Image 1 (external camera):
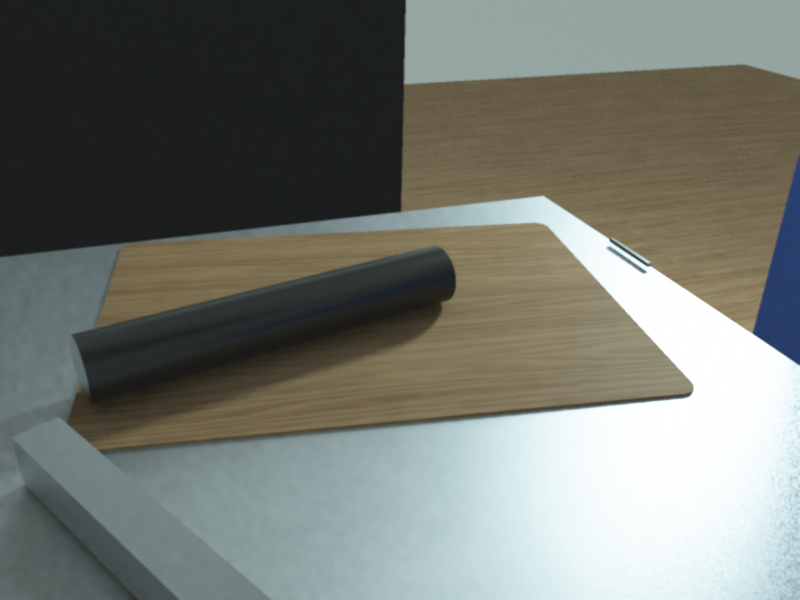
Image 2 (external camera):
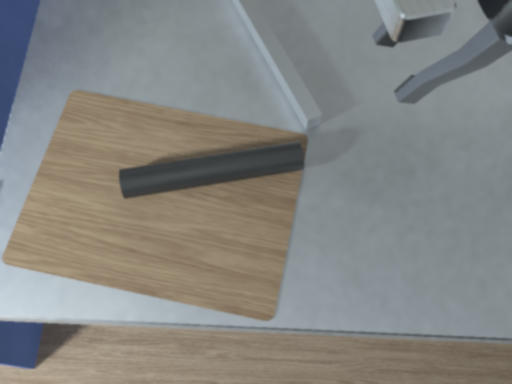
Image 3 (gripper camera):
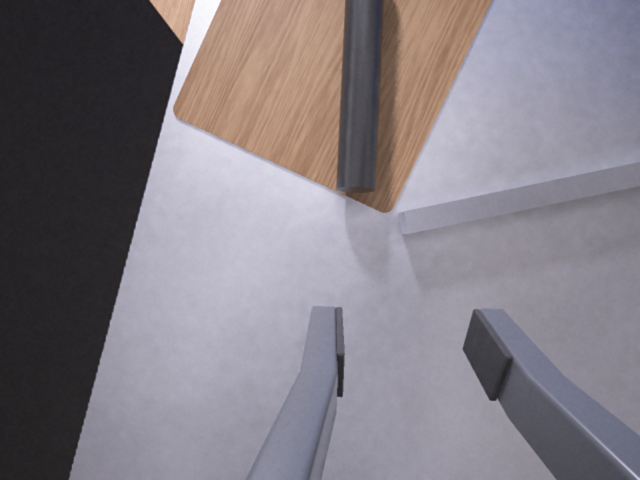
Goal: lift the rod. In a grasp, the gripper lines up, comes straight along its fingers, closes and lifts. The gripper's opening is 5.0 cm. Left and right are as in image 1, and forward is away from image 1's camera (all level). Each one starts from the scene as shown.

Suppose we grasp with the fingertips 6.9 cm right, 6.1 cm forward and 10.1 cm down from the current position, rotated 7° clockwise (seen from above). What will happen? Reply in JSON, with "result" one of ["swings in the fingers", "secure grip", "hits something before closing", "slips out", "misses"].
{"result": "misses"}

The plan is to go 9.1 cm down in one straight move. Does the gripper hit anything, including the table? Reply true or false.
false

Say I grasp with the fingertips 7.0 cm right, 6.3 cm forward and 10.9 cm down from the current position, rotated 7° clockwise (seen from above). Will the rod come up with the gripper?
No
